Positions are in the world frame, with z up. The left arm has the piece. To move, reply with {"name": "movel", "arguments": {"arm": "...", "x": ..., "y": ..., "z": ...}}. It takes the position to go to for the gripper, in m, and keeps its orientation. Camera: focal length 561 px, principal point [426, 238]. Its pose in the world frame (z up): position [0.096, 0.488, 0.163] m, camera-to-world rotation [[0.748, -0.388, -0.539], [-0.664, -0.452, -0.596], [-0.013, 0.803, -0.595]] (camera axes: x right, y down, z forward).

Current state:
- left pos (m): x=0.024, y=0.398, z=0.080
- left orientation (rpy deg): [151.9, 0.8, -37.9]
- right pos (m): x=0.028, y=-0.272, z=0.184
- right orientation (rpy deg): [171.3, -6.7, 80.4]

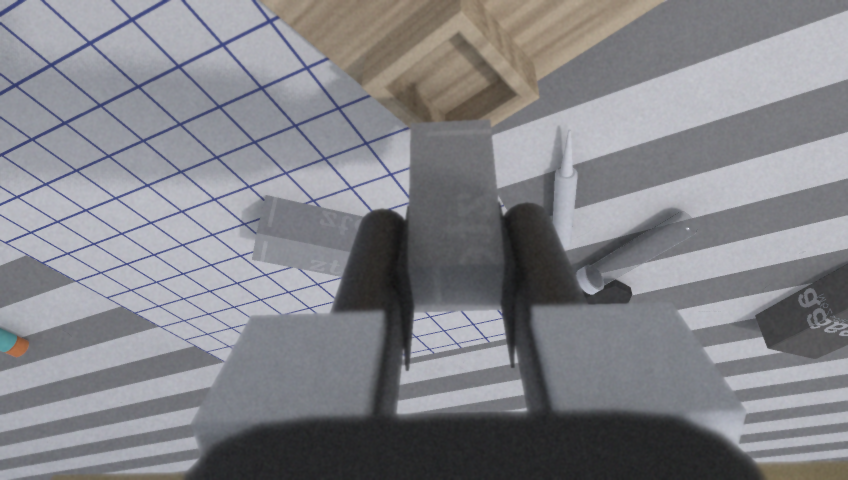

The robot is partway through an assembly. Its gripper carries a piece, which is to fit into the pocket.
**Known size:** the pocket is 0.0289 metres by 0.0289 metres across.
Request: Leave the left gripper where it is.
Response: {"name": "movel", "arguments": {"arm": "left", "x": 0.024, "y": 0.398, "z": 0.080}}
